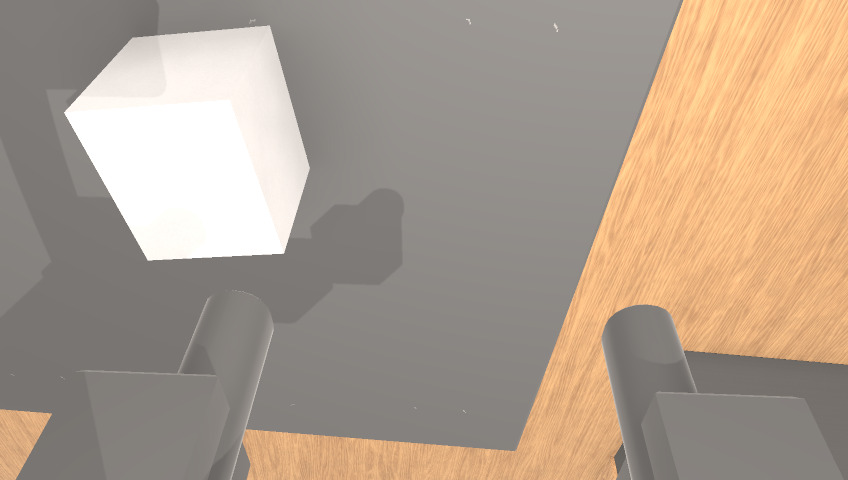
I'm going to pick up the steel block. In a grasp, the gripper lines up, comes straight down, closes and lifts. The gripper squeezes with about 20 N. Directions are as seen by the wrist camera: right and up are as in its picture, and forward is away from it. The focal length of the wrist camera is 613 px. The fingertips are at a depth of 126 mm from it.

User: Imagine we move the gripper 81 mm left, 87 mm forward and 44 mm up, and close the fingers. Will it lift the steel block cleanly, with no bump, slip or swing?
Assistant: Yes
